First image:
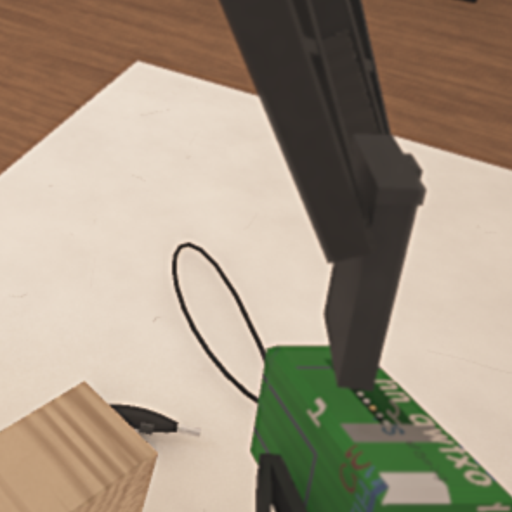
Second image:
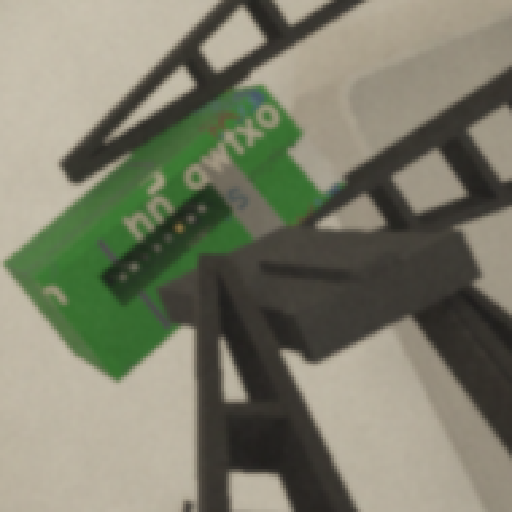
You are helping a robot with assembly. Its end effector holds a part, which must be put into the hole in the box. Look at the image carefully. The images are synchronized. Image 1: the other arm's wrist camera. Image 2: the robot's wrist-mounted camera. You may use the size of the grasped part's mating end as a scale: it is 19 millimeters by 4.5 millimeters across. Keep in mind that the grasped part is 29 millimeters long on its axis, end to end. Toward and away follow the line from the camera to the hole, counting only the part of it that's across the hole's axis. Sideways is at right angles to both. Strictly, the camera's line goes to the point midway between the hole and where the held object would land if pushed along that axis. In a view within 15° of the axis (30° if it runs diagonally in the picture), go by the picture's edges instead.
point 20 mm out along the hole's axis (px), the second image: [229, 255]
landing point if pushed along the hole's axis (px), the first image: [336, 394]
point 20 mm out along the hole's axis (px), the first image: [393, 267]
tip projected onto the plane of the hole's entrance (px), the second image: [203, 268]
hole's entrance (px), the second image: [166, 243]
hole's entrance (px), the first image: [365, 389]
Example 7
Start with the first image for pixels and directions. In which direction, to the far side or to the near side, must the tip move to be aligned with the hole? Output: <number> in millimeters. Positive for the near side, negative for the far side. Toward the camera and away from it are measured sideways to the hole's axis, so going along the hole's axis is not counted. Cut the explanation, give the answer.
-4.1
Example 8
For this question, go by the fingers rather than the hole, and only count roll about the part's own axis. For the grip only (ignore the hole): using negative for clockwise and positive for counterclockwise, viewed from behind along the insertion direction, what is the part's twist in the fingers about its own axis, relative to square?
24°
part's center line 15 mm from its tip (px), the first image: [364, 260]
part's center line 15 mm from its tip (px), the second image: [300, 283]
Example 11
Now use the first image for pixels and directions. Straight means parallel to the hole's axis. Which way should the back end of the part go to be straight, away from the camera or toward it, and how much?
Away from the camera, 8 degrees.
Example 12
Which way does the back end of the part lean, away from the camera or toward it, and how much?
Toward the camera, 8 degrees.
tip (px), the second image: [226, 273]
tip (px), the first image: [345, 351]
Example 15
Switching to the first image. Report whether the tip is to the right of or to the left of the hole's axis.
left
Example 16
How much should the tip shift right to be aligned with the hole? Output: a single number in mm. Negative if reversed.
3.8
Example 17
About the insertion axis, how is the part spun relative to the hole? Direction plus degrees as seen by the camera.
CW 16°
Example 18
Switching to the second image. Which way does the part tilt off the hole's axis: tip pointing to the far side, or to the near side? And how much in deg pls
8° to the near side
